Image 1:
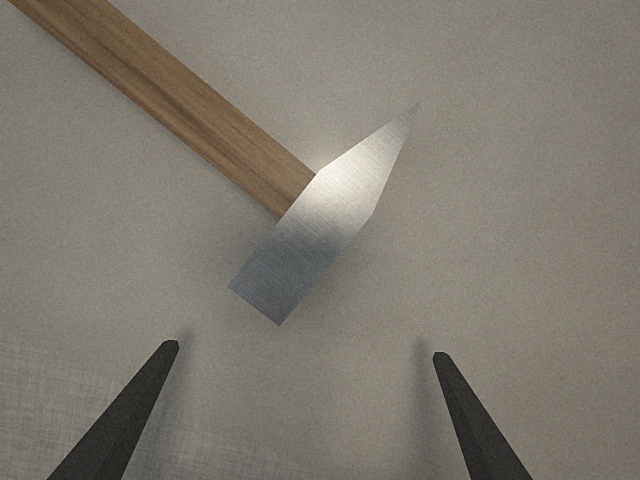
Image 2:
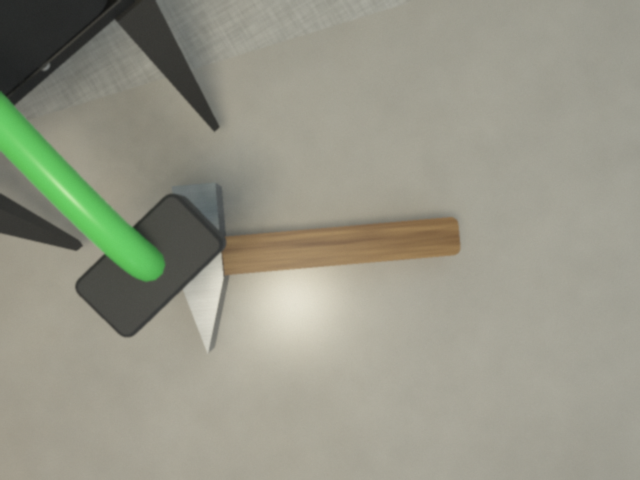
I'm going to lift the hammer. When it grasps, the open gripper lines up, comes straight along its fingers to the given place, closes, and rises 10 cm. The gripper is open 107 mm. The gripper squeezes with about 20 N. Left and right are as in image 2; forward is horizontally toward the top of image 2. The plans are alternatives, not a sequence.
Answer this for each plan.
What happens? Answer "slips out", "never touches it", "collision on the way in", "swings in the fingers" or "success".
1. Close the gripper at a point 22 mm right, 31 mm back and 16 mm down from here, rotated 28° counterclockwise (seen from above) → slips out
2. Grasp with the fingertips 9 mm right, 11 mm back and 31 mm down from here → collision on the way in
